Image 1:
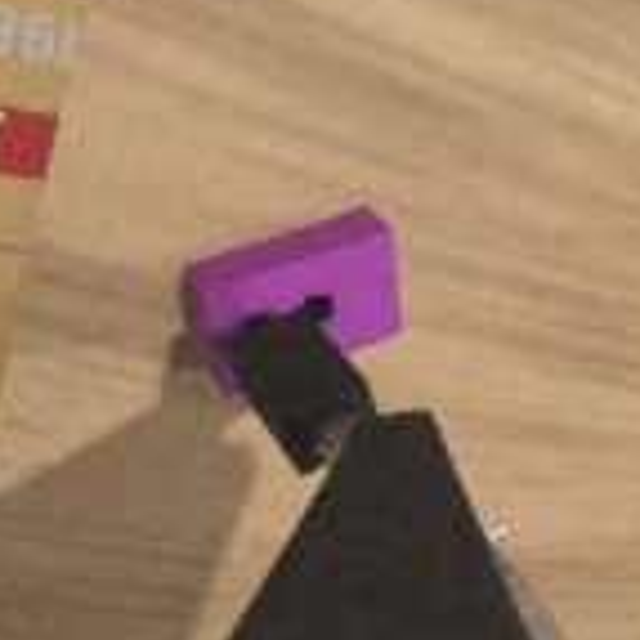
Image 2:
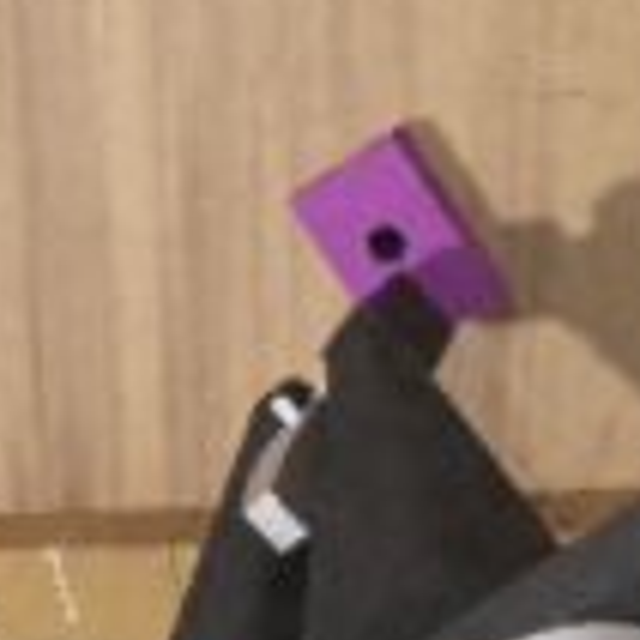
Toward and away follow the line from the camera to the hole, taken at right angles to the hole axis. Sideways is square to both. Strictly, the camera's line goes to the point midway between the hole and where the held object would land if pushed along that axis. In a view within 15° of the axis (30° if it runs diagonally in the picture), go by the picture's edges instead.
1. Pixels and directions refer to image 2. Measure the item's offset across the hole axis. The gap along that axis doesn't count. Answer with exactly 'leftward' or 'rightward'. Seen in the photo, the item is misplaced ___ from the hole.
rightward
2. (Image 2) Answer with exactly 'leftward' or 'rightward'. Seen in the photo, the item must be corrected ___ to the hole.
leftward
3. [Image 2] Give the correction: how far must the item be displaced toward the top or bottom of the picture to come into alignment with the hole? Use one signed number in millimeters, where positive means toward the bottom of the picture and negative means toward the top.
-7.6 mm
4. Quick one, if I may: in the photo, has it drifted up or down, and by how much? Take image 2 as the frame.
Down, 7.6 mm
